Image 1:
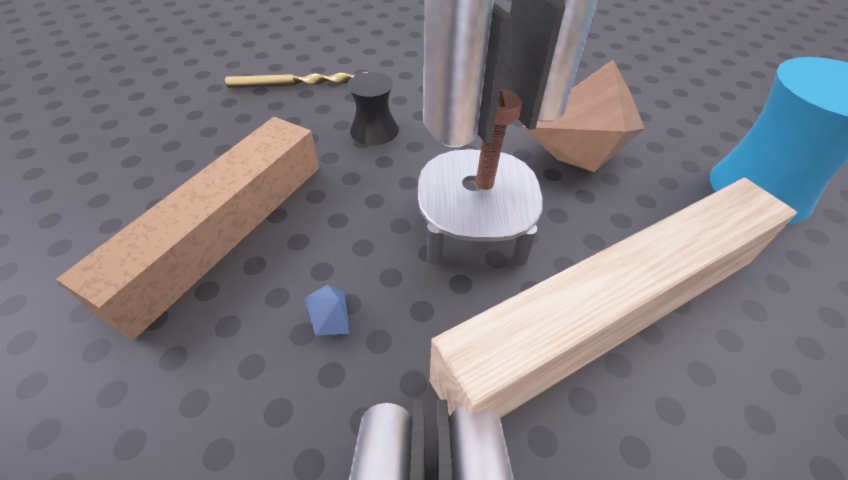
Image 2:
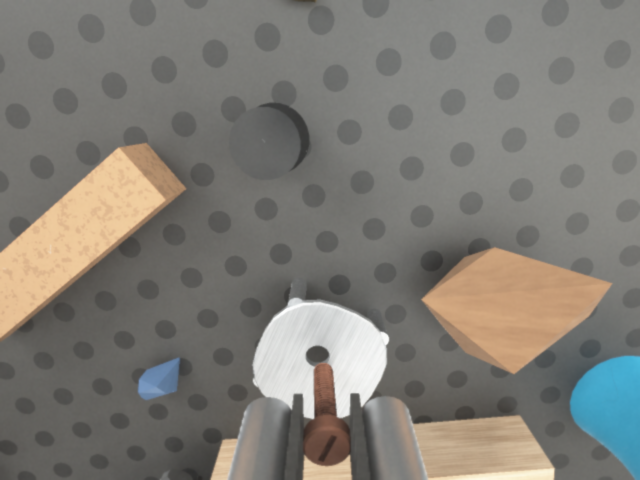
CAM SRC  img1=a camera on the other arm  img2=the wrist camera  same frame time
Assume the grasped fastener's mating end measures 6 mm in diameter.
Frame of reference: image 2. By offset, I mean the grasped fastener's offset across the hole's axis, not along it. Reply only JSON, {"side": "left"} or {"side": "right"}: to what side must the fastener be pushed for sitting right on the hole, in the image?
{"side": "left"}

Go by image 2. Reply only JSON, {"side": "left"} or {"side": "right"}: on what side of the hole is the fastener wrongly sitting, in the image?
{"side": "right"}

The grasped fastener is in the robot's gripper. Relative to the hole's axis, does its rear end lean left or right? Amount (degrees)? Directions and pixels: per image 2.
2 deg right

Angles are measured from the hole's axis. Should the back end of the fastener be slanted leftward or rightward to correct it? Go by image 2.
It should be slanted leftward.

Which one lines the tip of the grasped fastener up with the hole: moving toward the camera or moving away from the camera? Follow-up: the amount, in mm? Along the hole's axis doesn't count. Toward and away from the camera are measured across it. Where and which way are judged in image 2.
3.6 mm toward

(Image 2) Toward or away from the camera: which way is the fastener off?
Away from the camera
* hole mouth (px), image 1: [473, 183]
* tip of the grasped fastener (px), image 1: [484, 184]
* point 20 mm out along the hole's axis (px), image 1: [480, 130]
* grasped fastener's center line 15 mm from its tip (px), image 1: [491, 144]
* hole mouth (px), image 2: [317, 356]
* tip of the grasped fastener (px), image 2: [323, 370]
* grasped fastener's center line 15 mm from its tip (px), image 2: [325, 404]
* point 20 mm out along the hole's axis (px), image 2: [316, 400]
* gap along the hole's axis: 2.0 mm
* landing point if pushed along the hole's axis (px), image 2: [323, 366]
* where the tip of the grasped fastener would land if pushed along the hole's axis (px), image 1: [483, 188]

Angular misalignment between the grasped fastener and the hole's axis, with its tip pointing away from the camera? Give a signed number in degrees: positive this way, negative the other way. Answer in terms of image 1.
-1
